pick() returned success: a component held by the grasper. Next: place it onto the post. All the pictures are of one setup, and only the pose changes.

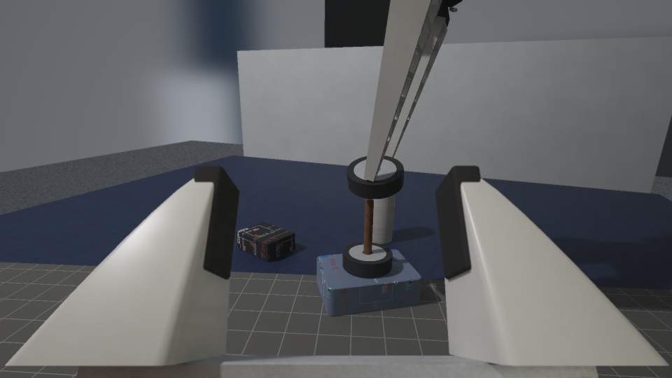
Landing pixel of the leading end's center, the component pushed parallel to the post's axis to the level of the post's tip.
(374, 204)

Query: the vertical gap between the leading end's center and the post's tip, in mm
14.9

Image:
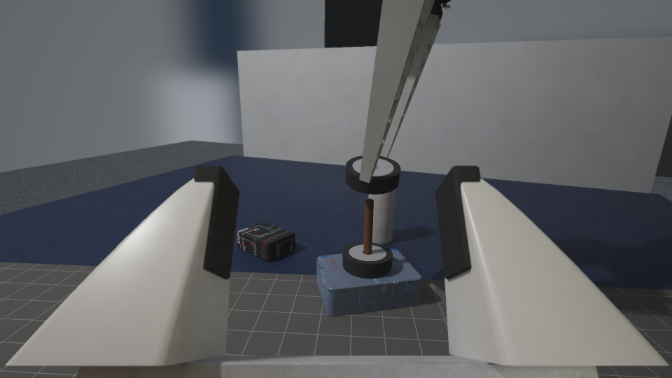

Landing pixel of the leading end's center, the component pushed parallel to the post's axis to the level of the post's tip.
(371, 200)

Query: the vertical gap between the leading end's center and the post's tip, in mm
14.6

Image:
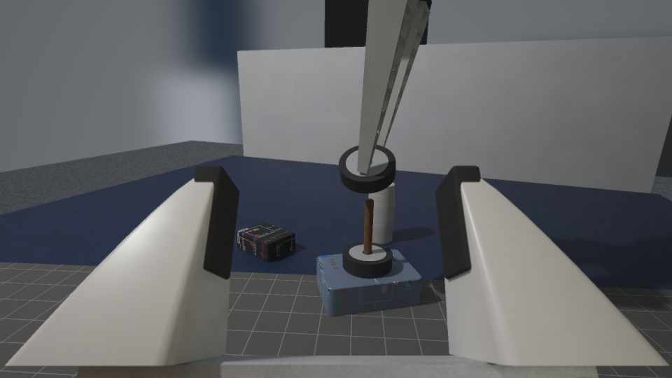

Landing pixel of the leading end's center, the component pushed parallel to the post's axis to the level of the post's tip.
(366, 202)

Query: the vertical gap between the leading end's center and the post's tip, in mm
20.5

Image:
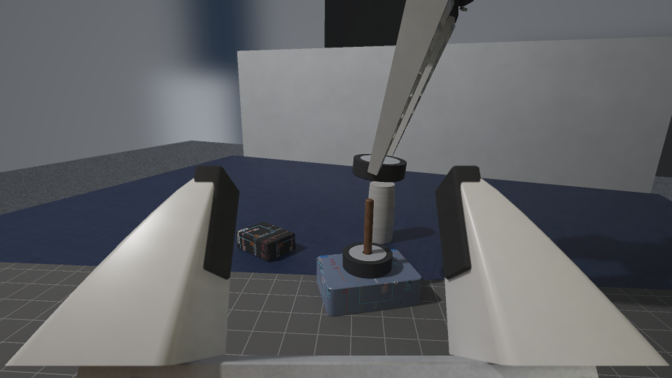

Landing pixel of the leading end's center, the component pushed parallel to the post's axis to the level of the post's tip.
(377, 198)

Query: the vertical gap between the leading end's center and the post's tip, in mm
17.4

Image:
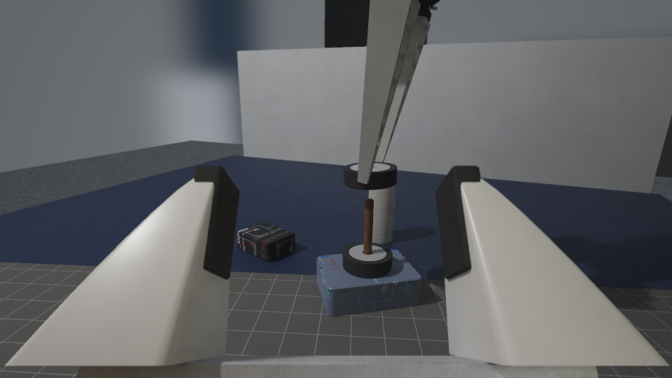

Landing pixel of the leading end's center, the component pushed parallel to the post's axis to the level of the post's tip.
(369, 199)

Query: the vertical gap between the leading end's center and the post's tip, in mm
12.3
